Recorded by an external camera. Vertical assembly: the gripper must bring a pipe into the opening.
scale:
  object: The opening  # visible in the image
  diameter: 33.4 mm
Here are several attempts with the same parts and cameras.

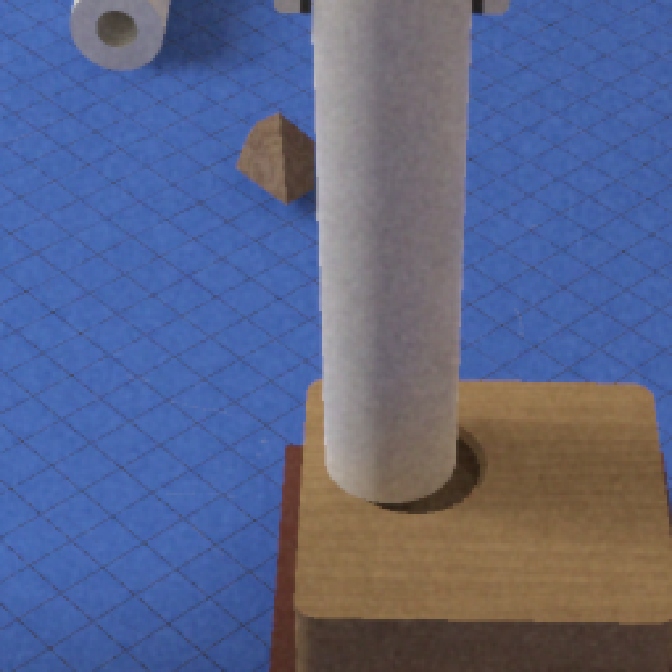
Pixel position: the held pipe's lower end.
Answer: [390, 458]

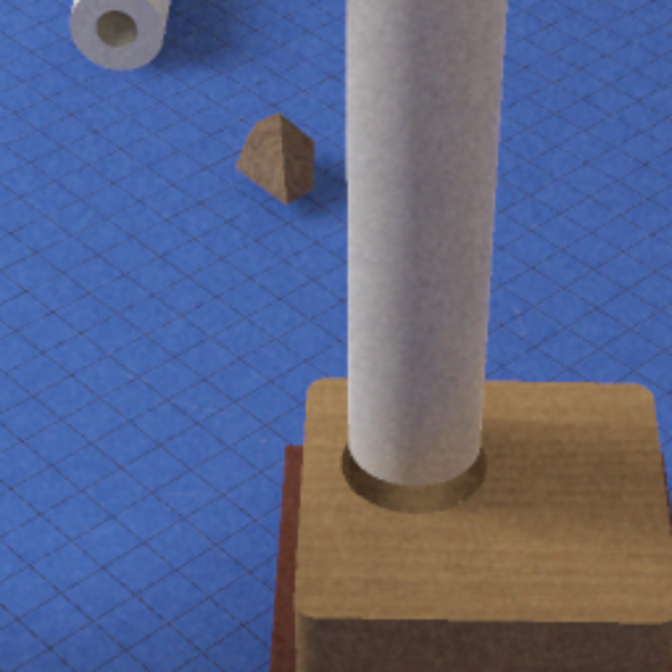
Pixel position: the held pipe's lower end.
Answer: [414, 440]

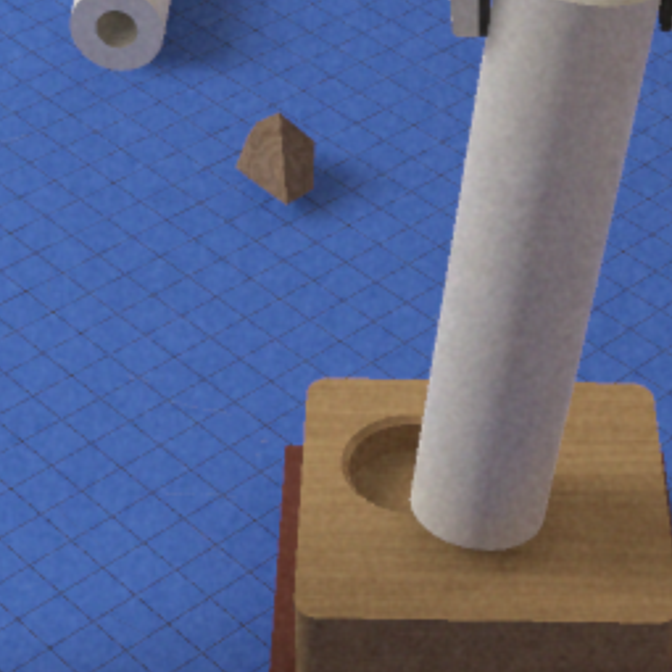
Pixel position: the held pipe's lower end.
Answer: [477, 505]

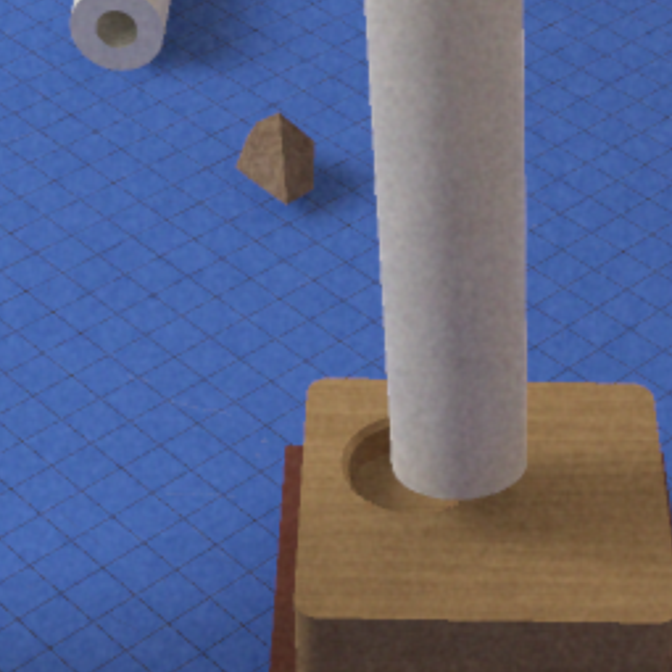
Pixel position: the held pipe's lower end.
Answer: [459, 461]

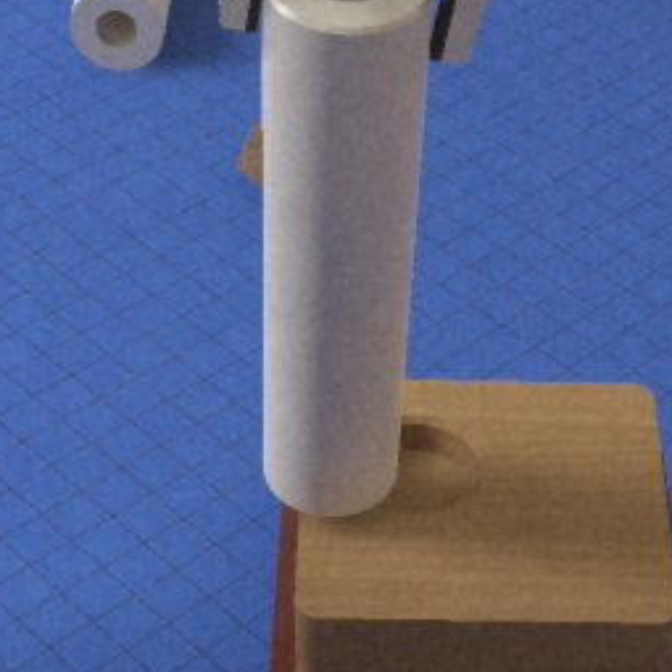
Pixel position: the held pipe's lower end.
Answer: [330, 466]

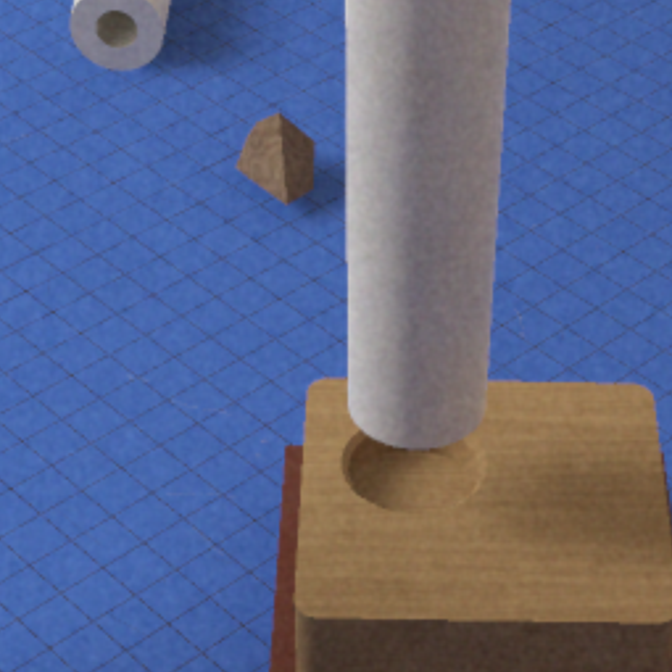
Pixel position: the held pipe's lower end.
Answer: [417, 402]

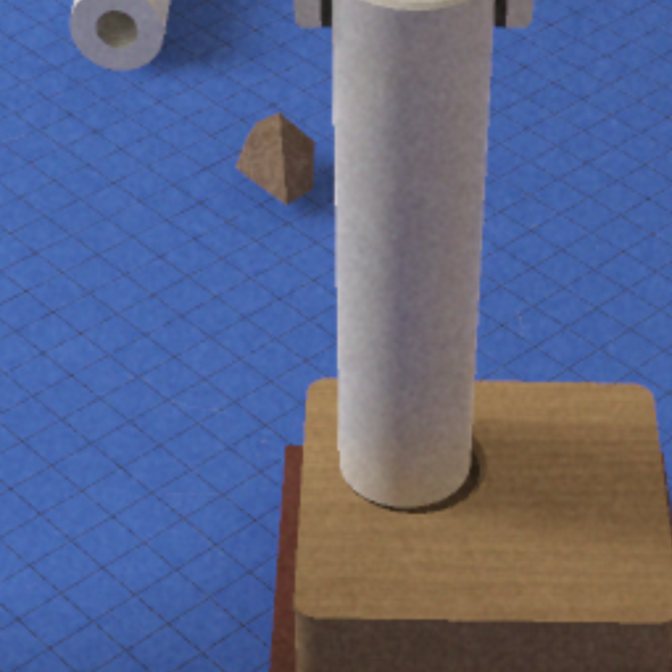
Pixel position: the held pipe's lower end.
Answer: [404, 460]

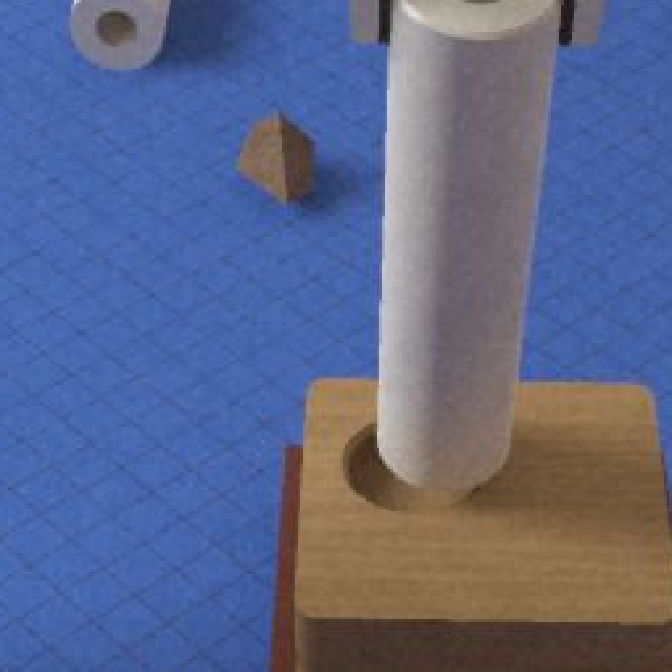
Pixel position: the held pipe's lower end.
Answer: [443, 439]
